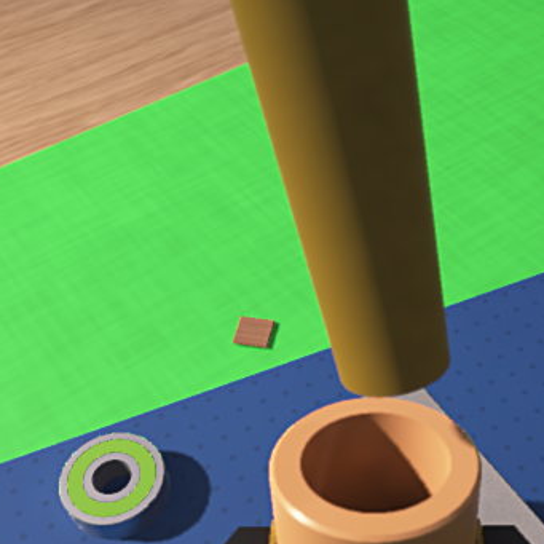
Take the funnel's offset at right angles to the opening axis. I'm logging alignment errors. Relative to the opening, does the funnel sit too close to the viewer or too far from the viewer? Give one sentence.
It sits too far from the viewer.
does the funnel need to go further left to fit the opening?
yes
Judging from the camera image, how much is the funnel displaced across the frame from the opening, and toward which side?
2 mm toward the right
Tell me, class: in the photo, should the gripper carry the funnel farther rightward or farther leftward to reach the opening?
It should carry it farther leftward.
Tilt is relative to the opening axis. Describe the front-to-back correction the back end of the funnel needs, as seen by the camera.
Leaning toward the camera
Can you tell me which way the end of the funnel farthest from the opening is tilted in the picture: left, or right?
Left
